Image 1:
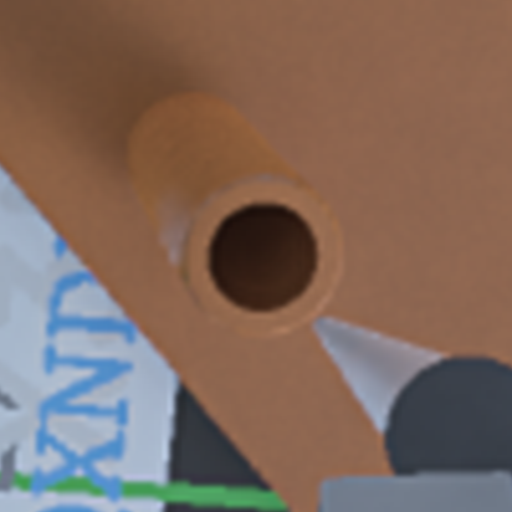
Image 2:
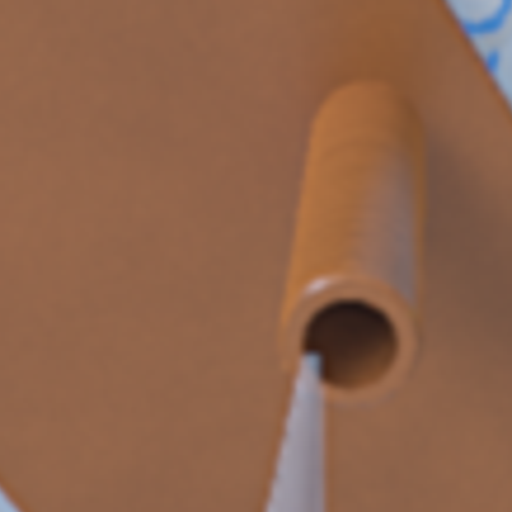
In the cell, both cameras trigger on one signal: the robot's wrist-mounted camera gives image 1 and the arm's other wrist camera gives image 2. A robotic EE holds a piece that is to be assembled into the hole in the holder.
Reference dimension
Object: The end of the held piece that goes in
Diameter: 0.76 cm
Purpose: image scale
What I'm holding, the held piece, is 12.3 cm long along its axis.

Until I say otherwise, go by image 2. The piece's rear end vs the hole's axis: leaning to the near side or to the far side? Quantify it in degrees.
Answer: 5 degrees to the far side
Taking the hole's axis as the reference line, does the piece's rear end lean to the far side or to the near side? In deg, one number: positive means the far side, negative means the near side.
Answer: +5
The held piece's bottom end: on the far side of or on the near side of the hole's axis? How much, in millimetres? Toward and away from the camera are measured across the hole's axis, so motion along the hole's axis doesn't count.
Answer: 3 mm to the near side
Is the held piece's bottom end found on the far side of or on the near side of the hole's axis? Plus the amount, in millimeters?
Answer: 3 mm to the near side
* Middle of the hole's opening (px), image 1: (262, 257)
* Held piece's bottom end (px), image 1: (323, 326)
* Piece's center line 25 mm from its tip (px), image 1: (379, 369)
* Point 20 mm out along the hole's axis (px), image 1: (298, 307)
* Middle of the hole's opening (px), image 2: (349, 344)
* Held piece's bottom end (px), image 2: (311, 362)
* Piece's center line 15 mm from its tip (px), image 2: (300, 459)
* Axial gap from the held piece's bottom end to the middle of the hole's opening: 11 mm
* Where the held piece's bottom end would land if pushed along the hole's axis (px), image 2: (318, 307)
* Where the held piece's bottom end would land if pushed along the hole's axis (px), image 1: (301, 296)
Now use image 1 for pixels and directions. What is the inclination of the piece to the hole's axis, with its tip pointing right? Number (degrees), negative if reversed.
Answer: 0
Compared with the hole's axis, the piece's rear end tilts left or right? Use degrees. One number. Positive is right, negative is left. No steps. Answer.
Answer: 0
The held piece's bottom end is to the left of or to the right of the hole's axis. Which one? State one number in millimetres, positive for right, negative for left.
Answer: +3
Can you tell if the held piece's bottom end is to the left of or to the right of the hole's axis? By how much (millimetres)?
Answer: 3 mm right
